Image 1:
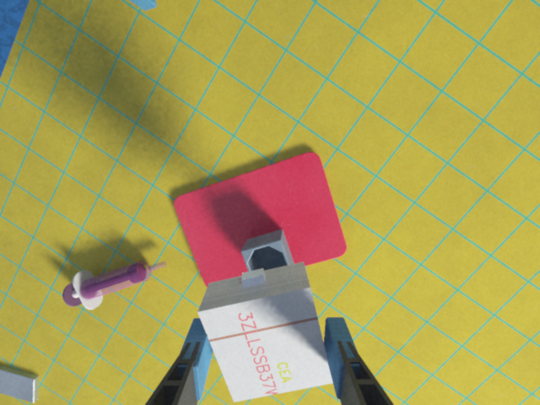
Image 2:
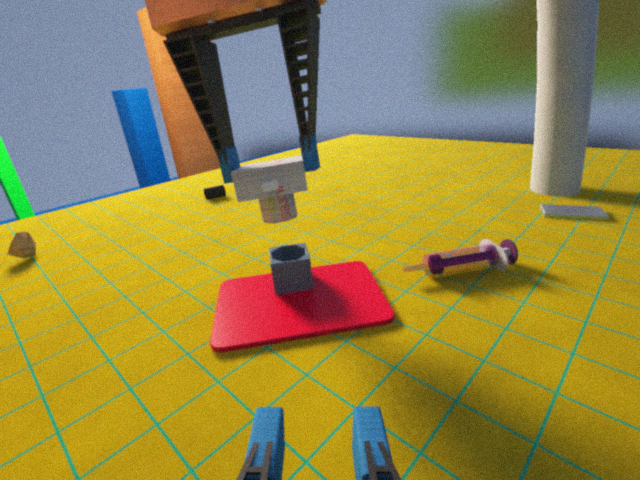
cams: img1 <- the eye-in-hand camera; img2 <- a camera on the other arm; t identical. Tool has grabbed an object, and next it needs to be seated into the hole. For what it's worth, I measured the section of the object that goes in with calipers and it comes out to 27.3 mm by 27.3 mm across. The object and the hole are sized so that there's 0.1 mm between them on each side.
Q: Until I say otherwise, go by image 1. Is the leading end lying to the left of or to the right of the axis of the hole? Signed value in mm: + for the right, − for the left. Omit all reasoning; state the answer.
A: +4.8
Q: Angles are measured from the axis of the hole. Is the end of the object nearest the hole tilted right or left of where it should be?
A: left
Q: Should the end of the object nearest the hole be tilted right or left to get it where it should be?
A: right
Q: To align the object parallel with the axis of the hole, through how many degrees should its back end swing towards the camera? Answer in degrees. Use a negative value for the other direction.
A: +5
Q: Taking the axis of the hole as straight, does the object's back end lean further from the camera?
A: yes
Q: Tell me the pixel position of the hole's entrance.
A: (267,264)
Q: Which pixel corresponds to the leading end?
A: (268,289)
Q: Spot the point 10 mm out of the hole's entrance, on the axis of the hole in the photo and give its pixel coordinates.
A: (265,270)
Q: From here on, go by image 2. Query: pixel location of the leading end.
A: (280,218)
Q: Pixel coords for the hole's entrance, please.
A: (288,252)
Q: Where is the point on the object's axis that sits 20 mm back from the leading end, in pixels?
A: (276,194)
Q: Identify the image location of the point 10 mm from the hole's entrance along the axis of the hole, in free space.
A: (287,241)
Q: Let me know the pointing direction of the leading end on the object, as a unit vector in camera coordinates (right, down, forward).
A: [0.16, 0.94, 0.29]
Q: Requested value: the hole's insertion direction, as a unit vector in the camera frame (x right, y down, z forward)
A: [0.08, 0.91, 0.42]
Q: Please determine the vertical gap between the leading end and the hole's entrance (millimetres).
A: 28.7 mm
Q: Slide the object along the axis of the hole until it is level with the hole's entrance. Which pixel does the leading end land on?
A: (285,250)
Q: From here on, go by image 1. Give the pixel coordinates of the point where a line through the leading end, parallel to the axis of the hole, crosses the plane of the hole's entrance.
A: (272,269)
